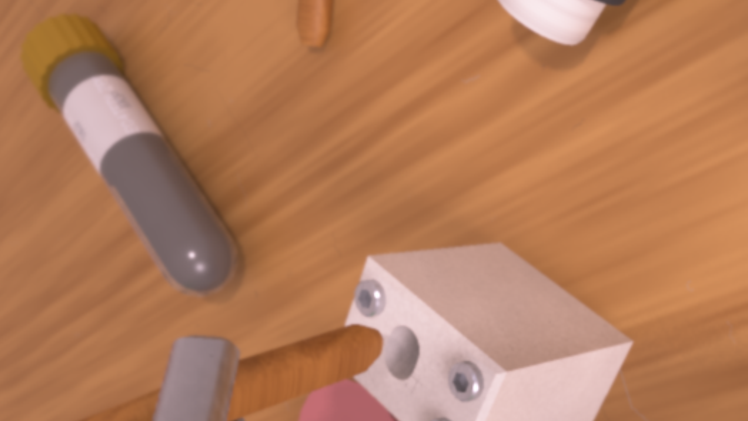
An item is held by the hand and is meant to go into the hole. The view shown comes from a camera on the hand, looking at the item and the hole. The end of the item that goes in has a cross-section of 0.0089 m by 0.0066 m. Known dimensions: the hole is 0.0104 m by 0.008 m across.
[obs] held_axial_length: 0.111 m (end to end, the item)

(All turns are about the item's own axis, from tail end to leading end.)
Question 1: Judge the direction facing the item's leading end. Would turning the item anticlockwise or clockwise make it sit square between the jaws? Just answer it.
anticlockwise

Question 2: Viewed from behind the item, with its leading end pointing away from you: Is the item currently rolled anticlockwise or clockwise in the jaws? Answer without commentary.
anticlockwise

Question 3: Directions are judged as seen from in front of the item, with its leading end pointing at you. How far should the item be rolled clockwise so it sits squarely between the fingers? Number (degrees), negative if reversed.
-10
